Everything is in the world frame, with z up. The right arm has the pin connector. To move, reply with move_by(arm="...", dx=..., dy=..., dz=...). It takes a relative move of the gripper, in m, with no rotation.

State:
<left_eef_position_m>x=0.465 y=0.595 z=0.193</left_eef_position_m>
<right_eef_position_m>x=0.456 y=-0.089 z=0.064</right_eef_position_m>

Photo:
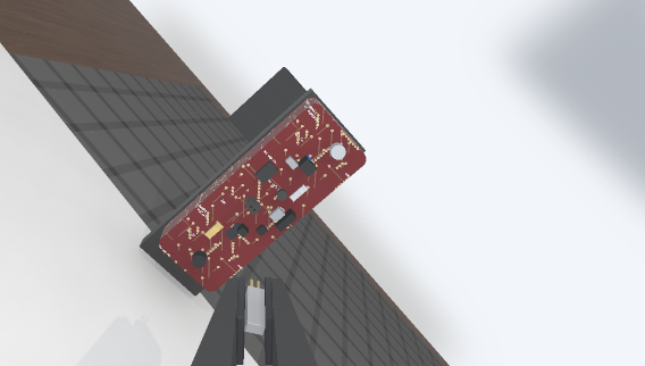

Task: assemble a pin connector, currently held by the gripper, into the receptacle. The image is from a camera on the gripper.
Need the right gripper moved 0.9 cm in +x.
move_by(arm="right", dx=0.009, dy=0.000, dz=0.000)
